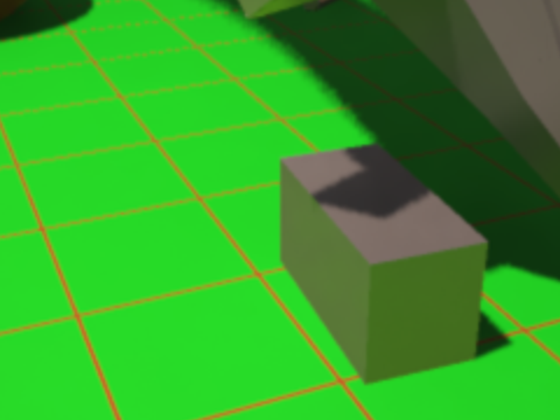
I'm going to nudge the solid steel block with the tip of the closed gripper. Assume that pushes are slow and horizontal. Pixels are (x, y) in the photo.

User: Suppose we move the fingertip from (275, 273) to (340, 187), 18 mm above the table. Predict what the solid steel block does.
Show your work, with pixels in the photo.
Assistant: In the photo, it goes mostly up.
The center of mass is at (371, 252). Projected to the push's height, it's at (372, 229).
The push's line passes left of the center of mass.
Pushing up, left of the center of mass, turns it clockwise.
Answer: It slides, and turns clockwise by about 30° (seen from above).
